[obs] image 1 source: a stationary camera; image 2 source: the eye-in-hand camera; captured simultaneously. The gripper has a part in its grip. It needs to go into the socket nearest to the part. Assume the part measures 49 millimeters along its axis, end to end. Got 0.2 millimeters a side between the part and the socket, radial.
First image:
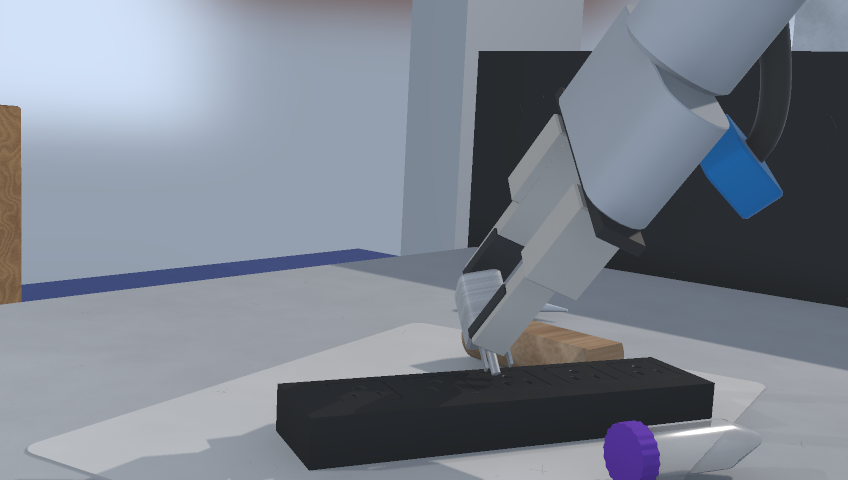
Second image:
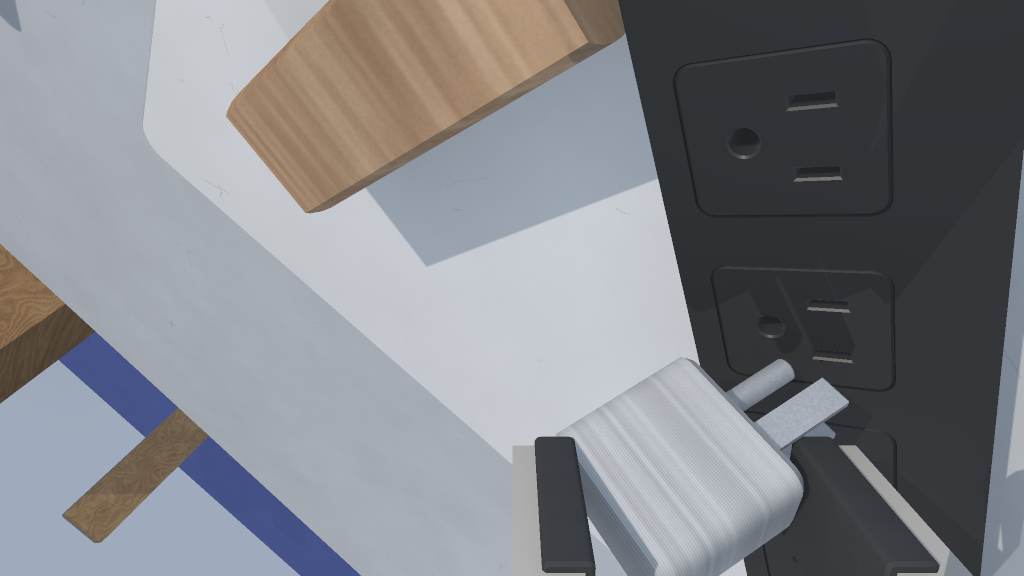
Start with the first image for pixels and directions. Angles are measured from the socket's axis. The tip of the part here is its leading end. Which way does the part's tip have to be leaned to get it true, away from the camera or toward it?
Away
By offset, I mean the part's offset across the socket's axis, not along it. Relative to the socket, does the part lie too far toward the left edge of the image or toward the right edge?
It lies too far toward the left edge.
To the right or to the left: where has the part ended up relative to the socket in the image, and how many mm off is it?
To the left, 8.0 mm
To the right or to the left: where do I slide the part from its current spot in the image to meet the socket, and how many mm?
To the right, 8.0 mm
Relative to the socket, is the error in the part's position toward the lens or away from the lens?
Toward the lens
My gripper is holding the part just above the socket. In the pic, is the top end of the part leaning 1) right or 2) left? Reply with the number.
2
